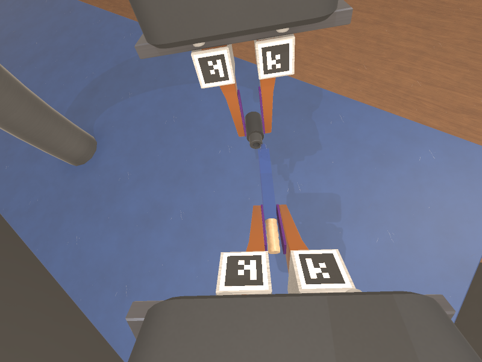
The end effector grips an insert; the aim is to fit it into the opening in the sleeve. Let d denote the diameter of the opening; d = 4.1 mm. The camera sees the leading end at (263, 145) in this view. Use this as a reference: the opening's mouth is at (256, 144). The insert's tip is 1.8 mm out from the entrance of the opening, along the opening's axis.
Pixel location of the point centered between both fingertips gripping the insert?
(269, 208)
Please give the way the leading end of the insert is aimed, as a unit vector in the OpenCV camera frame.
[-0.06, -0.90, 0.44]
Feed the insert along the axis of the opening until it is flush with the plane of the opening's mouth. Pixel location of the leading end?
(262, 142)
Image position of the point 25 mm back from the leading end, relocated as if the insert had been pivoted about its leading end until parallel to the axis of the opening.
(267, 179)
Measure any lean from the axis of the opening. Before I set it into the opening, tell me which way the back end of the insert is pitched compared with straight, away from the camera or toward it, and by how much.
Away from the camera by 7°
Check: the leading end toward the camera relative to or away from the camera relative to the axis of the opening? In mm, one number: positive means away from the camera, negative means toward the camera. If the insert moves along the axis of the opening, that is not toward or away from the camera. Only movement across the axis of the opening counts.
-1
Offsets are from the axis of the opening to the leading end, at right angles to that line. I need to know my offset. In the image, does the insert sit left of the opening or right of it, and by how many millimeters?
Right of it, 4 mm
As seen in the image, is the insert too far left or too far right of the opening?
Too far right
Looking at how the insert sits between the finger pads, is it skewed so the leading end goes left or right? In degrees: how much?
2° left
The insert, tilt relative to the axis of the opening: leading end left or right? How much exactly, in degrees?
1° right
